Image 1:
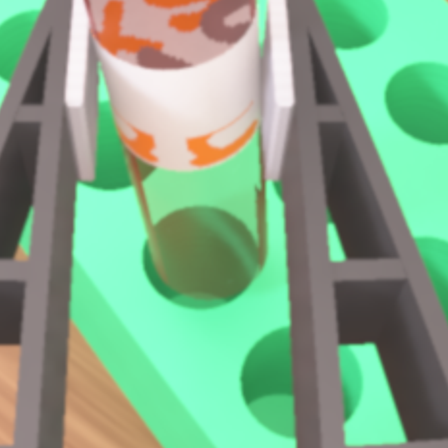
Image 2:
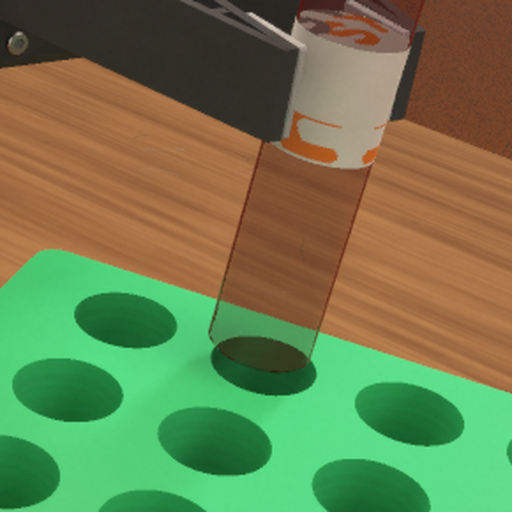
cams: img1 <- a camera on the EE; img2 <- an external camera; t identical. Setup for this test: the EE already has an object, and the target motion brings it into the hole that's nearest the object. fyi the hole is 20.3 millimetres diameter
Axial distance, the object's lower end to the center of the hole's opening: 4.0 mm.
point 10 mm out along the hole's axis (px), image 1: (201, 229)
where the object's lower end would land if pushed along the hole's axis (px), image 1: (210, 259)
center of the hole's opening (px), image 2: (263, 365)
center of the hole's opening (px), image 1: (200, 256)
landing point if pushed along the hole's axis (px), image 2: (254, 365)
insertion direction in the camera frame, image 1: [0.00, 0.62, 0.79]
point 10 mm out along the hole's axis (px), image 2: (273, 320)
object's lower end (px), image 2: (258, 347)
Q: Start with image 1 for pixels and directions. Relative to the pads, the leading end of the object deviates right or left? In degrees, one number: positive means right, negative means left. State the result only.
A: 5.6
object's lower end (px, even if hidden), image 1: (210, 249)
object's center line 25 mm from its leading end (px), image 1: (198, 173)
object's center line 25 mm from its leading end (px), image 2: (293, 229)
